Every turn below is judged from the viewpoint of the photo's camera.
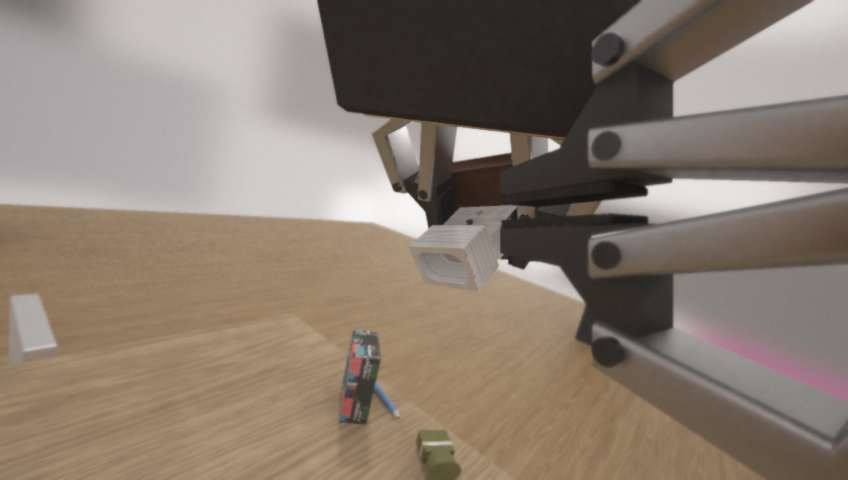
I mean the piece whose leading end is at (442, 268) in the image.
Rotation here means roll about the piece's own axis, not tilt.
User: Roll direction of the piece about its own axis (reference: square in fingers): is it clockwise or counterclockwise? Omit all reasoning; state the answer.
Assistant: counterclockwise
